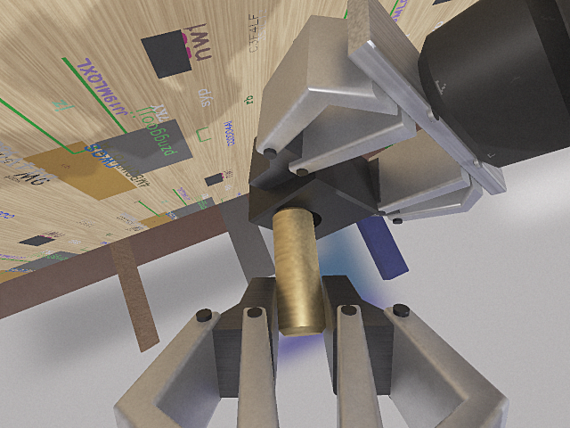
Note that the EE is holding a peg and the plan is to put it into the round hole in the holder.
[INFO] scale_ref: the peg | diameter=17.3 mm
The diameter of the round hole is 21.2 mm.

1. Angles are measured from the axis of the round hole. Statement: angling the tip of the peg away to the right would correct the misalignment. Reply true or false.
true
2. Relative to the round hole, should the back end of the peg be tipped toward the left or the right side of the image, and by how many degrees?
Toward the left side, 2 degrees
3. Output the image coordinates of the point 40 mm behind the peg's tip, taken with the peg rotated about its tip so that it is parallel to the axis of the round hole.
(297, 310)
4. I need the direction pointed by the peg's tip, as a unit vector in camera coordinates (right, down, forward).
[-0.07, -0.89, 0.46]
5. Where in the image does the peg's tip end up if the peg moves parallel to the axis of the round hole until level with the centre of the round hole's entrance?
(292, 212)
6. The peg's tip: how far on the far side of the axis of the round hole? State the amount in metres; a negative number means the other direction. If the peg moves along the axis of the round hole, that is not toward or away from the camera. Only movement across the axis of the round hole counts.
-0.0084
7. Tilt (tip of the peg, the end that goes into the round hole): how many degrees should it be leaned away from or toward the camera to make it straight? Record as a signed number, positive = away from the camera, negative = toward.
2°
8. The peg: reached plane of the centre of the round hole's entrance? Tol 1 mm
yes
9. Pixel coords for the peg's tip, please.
(292, 213)
